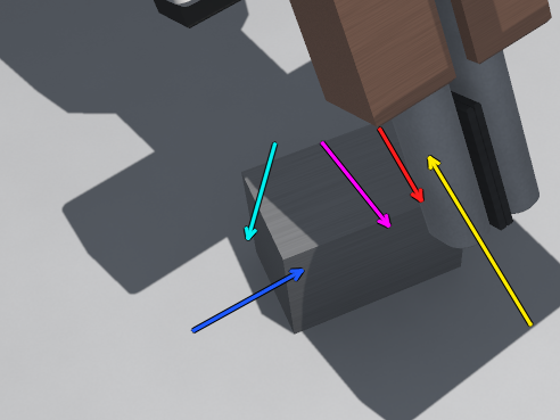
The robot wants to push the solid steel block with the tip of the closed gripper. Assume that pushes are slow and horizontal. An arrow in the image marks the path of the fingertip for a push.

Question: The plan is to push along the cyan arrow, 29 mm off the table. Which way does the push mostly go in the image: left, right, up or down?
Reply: down

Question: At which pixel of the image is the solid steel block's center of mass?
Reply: (356, 221)

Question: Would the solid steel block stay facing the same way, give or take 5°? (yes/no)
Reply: no
